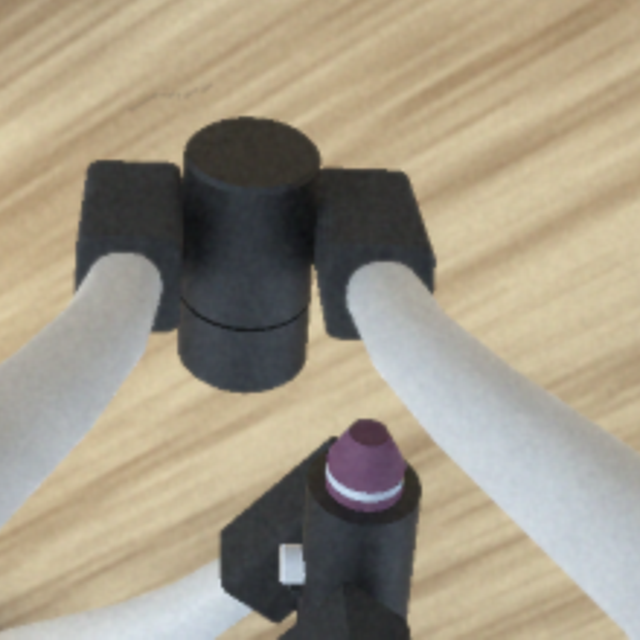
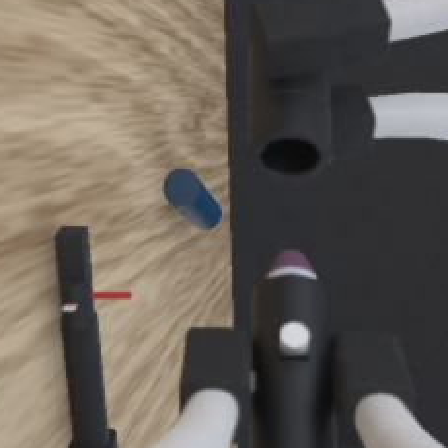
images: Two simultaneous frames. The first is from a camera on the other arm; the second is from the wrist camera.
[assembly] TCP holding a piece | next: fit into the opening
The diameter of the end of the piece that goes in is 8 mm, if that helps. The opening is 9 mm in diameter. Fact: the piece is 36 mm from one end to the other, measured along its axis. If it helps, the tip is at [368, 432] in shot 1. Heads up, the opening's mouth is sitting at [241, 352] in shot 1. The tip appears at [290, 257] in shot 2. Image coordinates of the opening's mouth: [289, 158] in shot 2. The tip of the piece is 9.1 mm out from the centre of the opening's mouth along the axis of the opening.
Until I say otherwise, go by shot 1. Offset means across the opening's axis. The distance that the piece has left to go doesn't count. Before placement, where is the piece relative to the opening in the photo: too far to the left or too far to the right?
It's too far to the right.
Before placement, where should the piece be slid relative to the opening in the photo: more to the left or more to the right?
It should be slid more to the left.
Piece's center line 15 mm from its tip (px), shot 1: [358, 542]
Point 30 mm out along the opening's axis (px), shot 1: [229, 573]
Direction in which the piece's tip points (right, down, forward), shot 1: [0.01, -0.90, -0.44]
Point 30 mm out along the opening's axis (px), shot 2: [291, 330]
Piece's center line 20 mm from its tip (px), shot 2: [292, 372]
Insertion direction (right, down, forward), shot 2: [0.04, -0.76, 0.65]
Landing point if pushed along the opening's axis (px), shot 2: [290, 210]
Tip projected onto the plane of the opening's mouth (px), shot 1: [375, 361]
